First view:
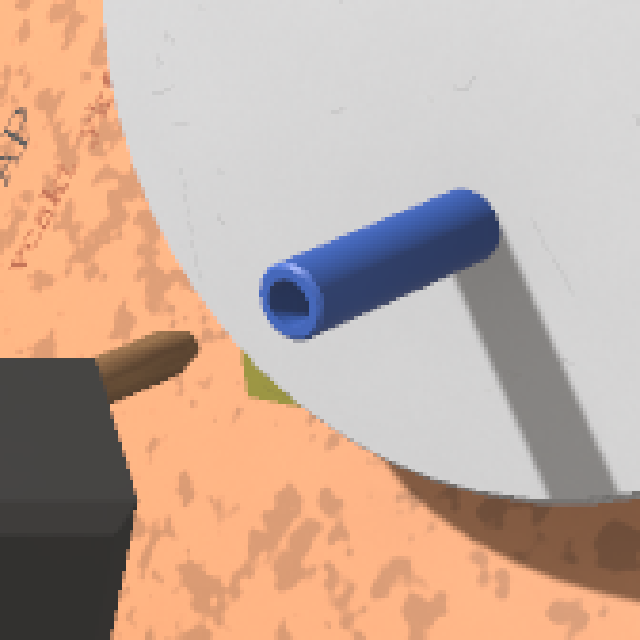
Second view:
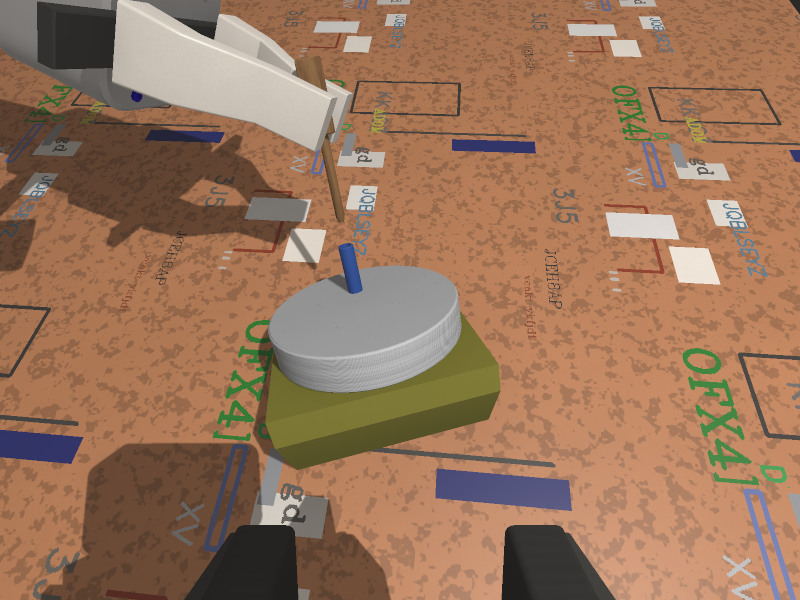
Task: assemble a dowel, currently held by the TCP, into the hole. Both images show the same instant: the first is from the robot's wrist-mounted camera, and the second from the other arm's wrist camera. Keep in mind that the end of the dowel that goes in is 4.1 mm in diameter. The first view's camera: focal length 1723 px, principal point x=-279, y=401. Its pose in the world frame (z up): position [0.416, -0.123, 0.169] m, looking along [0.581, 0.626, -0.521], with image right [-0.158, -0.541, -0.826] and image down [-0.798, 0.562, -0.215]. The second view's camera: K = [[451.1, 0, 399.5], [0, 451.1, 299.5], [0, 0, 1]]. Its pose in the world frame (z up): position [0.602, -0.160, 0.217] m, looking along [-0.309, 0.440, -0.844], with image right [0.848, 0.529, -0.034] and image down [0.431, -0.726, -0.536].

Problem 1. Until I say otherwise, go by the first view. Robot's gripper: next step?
Move the dowel 0.6 mm toward the camera. Then slide it straight in.
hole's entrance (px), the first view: x=288, y=303
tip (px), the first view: x=188, y=344
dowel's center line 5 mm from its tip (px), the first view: x=144, y=363
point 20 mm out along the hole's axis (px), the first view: x=119, y=376
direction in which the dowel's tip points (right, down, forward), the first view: [0.85, -0.32, 0.43]
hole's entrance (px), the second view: x=345, y=245
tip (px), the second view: x=341, y=221
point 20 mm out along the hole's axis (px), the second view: x=336, y=204
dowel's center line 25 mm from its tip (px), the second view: x=329, y=166
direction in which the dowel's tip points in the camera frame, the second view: [0.15, 0.88, 0.44]
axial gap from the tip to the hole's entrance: 11.5 mm
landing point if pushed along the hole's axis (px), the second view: x=346, y=245
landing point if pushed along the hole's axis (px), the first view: x=283, y=303
